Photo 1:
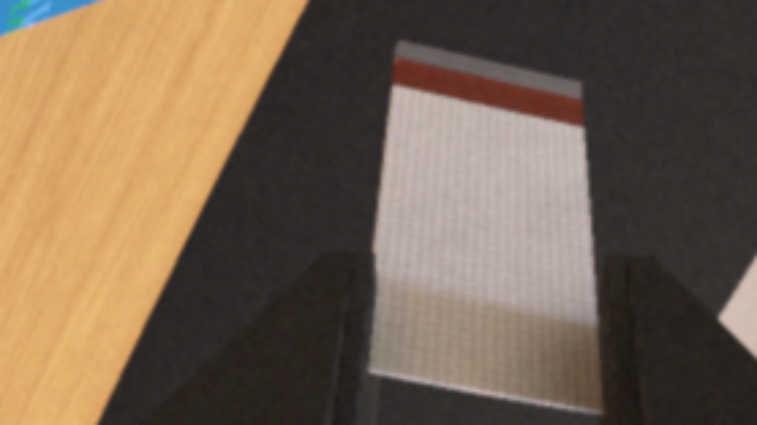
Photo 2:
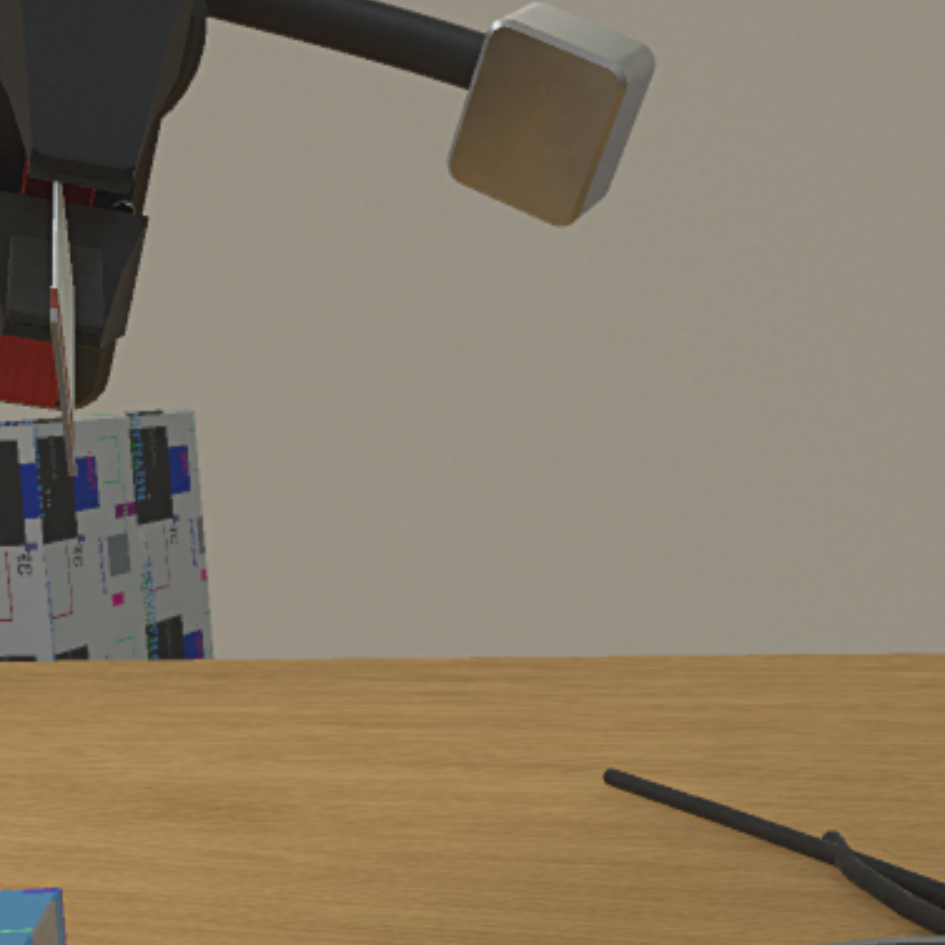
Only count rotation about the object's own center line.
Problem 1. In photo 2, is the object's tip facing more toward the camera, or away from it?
toward
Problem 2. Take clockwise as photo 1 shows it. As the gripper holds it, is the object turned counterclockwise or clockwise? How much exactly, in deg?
clockwise, 15°
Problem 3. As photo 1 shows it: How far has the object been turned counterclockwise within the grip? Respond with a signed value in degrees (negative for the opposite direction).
-15
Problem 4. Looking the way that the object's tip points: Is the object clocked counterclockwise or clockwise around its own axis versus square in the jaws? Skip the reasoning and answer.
clockwise
